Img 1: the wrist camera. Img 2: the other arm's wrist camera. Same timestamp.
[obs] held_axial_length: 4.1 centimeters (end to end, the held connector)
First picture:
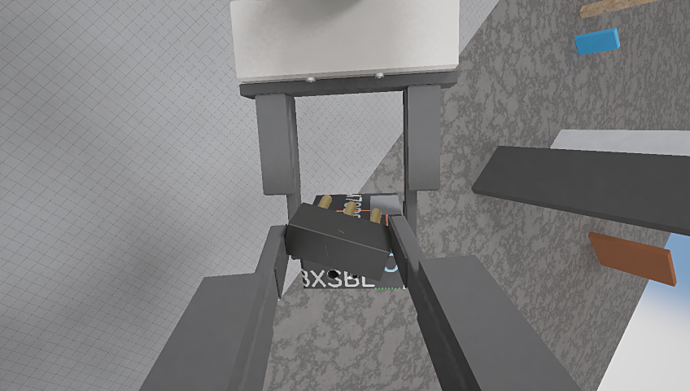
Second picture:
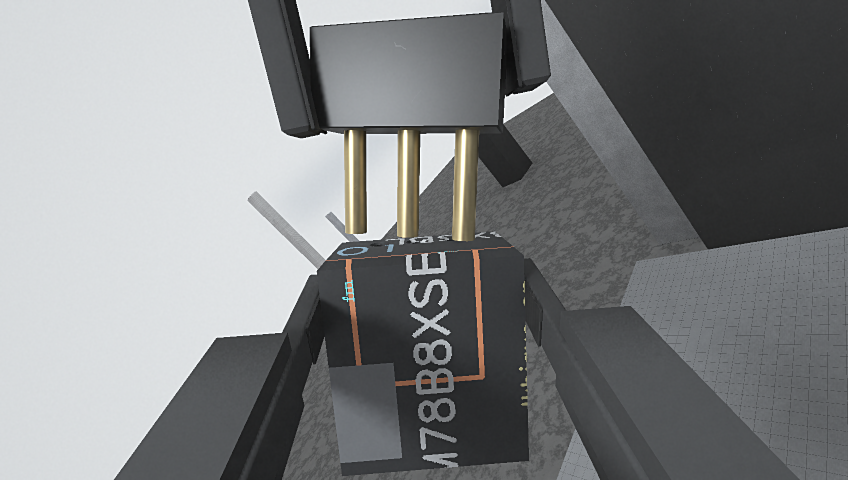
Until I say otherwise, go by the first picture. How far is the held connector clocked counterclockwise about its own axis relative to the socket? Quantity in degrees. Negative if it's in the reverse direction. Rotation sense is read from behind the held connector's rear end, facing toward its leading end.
-16
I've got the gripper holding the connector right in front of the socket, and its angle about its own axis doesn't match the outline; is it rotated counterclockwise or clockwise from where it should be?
It's rotated 16° clockwise from where it should be.
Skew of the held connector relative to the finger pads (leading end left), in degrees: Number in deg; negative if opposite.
-13
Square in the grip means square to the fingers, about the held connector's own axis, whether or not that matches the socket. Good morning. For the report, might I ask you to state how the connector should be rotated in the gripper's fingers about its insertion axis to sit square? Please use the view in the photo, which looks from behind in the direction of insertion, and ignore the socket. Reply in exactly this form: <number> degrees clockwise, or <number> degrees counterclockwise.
16 degrees counterclockwise
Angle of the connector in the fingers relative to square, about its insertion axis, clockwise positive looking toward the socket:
+16°
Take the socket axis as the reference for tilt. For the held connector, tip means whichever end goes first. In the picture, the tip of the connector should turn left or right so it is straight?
left
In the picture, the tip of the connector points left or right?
right
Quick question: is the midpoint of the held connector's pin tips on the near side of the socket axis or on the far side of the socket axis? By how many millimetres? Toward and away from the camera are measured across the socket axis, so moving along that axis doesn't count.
near side, 45.2 mm
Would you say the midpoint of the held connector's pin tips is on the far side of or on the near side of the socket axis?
near side
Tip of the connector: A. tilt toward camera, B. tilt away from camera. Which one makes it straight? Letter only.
B
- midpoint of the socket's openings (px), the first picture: x=354, y=275
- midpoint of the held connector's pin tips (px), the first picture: x=351, y=205
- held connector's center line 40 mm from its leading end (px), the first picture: x=335, y=251
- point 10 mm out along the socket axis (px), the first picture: x=353, y=286
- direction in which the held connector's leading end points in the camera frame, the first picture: [0.17, -0.38, 0.91]
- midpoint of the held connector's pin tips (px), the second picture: x=407, y=235
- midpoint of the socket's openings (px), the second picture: x=416, y=241
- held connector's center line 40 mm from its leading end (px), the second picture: x=410, y=36
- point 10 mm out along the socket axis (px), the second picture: x=414, y=211
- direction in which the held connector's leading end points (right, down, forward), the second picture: [-0.02, 0.99, 0.17]
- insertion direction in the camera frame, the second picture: [0.07, 0.98, 0.18]
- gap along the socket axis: 10.0 mm
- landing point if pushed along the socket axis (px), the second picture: x=411, y=280
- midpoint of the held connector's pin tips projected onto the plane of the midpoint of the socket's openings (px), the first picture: x=352, y=197
